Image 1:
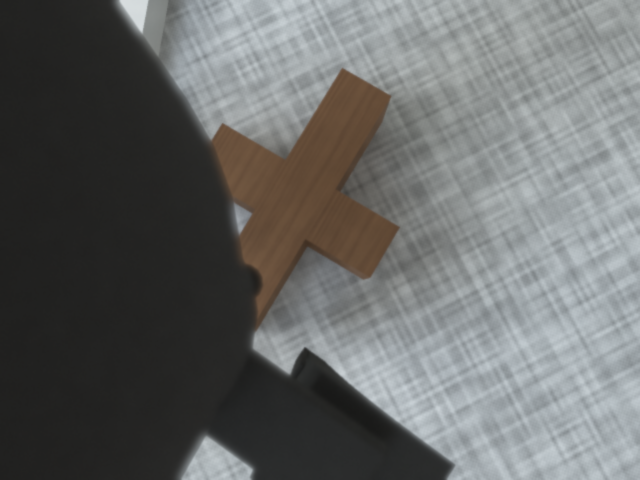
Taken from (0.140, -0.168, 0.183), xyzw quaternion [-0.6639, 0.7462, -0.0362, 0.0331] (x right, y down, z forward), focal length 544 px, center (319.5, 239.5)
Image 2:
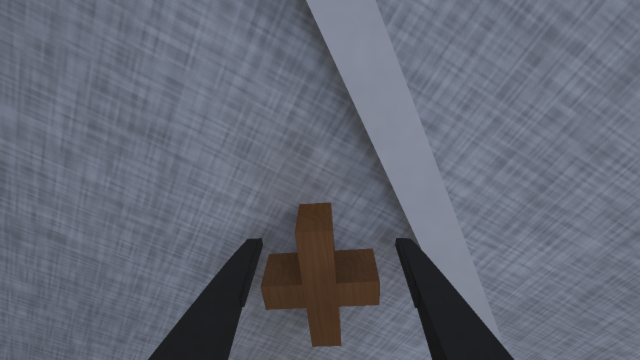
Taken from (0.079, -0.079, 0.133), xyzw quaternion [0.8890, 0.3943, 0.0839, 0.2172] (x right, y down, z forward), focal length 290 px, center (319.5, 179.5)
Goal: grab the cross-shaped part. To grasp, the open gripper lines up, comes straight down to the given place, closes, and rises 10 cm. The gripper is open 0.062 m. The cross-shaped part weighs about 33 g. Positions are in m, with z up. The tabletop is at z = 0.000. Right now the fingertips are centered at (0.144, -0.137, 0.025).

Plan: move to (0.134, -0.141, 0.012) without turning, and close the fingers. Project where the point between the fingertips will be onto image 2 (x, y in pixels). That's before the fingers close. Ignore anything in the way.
(307, 218)

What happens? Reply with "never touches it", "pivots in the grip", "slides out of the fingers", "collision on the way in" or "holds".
holds

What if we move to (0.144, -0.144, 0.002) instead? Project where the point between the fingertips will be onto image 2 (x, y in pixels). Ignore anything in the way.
(318, 222)

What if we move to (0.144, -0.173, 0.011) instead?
(279, 260)

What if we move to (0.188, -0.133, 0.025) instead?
(390, 288)

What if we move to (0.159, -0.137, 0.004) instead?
(346, 233)

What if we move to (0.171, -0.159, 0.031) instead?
(330, 304)
